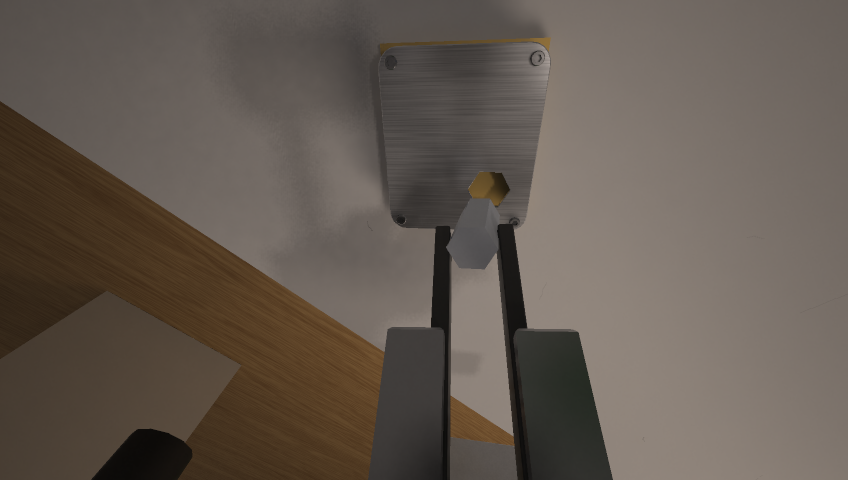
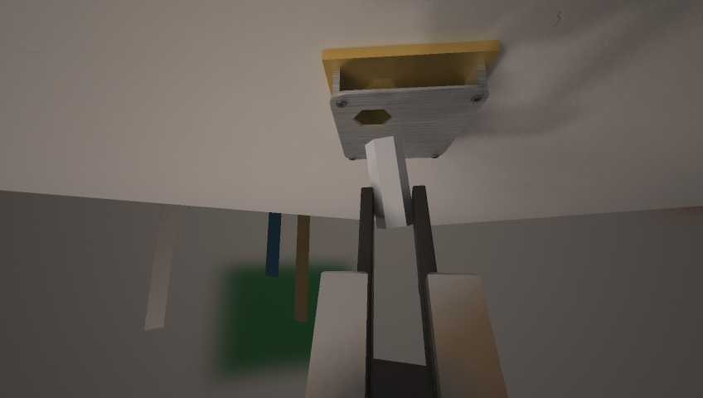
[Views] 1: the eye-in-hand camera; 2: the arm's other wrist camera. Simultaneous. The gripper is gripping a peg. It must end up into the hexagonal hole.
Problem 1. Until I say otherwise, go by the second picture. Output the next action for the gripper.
Tilt the peg's rear end 7.1 deg left and 8.5 deg toward the camera, pivoting on its leading end. Twist it 3.9 deg clockwise, as seen from its rear end. Move the peg 4.7 mm left and 5.9 mm away from the camera. Then push it straight in.
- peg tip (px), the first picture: x=480, y=214
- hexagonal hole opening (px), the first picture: x=488, y=190
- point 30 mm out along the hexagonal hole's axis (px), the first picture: x=494, y=218
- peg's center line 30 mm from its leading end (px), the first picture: x=473, y=239
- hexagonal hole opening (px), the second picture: x=372, y=119
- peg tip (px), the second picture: x=383, y=142
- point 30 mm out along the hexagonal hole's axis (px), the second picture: x=373, y=179
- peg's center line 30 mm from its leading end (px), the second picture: x=393, y=208
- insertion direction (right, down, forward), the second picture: [0.00, -0.98, 0.18]
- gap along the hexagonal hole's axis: 14.5 mm
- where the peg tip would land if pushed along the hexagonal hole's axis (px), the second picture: x=382, y=112
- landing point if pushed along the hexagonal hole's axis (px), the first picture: x=478, y=201
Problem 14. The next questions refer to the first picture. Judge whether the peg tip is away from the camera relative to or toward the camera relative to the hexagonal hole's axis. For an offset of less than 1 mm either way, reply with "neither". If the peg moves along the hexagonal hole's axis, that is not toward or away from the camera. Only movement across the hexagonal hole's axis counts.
away
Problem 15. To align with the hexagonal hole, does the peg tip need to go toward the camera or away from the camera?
toward
